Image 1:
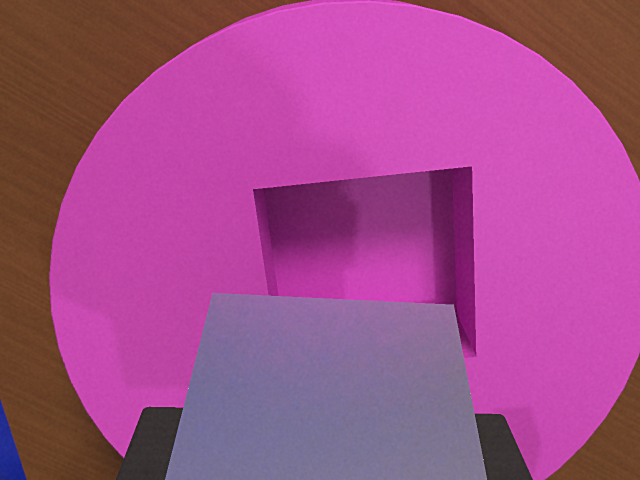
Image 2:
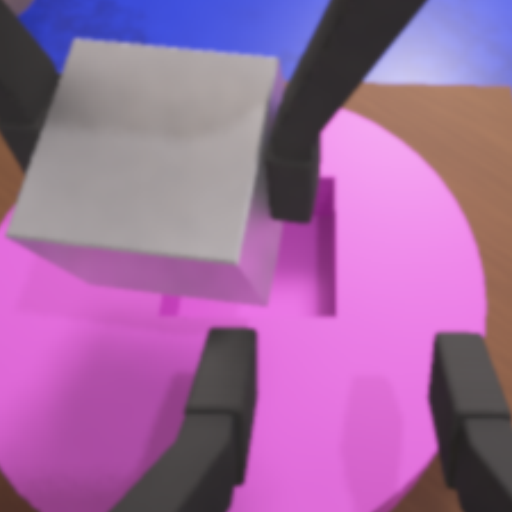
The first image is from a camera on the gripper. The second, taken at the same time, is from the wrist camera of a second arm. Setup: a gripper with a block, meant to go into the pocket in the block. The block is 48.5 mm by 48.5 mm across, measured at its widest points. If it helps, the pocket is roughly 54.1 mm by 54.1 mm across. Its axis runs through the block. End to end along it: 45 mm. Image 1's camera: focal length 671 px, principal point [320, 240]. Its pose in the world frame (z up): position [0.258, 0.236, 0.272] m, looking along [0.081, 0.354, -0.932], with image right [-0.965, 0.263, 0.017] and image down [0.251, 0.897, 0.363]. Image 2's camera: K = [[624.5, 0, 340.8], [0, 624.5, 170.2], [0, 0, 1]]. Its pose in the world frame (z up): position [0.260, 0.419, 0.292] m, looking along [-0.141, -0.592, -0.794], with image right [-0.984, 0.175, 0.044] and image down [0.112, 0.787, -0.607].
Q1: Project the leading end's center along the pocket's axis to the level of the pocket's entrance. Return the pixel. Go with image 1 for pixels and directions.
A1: [324, 314]
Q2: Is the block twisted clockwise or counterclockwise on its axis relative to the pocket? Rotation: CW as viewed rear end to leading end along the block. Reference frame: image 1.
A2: clockwise
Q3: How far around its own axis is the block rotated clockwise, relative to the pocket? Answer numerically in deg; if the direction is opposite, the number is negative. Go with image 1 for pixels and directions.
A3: 8
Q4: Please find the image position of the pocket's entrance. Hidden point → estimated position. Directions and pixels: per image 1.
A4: [370, 277]
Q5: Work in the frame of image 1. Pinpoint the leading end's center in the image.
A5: [328, 379]
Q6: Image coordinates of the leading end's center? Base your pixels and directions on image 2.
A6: [198, 211]
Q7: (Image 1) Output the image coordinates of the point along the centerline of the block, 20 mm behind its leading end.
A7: [325, 455]
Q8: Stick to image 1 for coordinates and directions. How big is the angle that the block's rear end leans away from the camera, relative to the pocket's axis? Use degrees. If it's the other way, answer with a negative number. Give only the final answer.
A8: 14
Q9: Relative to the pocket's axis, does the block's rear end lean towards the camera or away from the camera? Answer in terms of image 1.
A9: away
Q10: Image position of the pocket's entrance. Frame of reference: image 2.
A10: [254, 240]
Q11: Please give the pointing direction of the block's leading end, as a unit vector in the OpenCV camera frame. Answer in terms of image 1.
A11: [0.03, -0.58, 0.81]
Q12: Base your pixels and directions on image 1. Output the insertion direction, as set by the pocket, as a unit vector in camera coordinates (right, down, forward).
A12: [-0.02, -0.36, 0.93]
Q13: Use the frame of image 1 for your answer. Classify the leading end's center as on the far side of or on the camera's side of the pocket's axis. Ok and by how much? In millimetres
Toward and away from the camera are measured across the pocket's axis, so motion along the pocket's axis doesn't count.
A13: far side, 9 mm
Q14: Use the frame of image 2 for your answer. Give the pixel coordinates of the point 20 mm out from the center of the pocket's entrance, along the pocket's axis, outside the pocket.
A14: [250, 206]
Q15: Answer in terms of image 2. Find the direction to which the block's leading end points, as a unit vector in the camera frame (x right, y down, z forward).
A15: [0.03, 0.39, 0.92]
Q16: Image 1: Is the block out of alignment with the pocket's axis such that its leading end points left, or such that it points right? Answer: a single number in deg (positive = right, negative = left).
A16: 5
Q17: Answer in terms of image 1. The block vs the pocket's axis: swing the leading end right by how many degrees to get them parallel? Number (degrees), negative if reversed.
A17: -5
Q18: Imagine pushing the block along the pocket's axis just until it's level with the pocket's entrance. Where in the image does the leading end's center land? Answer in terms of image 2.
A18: [212, 265]
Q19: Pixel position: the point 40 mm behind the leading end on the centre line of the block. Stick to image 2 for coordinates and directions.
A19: [155, 151]
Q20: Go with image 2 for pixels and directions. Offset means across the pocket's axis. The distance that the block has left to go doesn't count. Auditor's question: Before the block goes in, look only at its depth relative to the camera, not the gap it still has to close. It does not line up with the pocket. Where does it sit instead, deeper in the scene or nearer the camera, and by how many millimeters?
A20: Nearer the camera, 6 mm
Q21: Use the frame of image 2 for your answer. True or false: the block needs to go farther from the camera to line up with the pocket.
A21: True
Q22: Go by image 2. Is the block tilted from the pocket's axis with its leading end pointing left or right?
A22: right
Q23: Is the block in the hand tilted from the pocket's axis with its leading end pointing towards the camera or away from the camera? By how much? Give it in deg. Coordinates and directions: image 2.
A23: away, 13 degrees
